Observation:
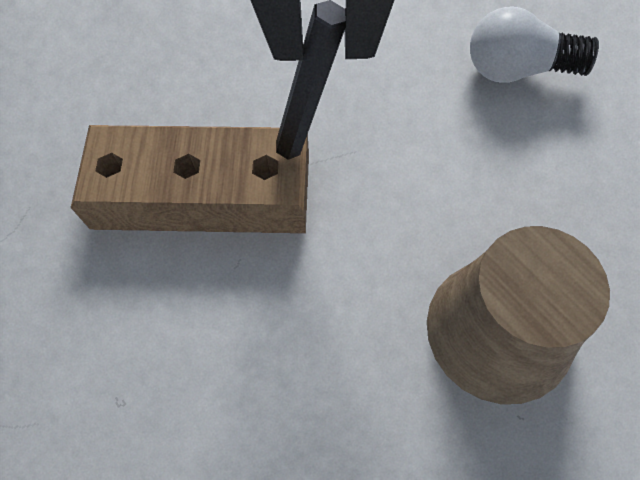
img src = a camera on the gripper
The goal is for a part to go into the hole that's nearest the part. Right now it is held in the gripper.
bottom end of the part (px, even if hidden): x=287, y=148
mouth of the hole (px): x=265, y=167
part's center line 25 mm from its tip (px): x=303, y=100
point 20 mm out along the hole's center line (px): x=258, y=131
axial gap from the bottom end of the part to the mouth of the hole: 3.2 mm
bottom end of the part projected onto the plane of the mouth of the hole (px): x=288, y=154
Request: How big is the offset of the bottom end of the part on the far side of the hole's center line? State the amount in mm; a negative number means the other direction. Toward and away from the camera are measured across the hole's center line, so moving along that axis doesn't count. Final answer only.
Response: 3.5
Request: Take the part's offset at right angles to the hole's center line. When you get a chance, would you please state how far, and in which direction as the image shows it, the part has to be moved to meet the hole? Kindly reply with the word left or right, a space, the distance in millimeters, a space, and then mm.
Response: left 8.1 mm
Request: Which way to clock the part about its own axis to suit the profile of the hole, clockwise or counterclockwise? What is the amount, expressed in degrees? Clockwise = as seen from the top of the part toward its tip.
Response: 2° clockwise
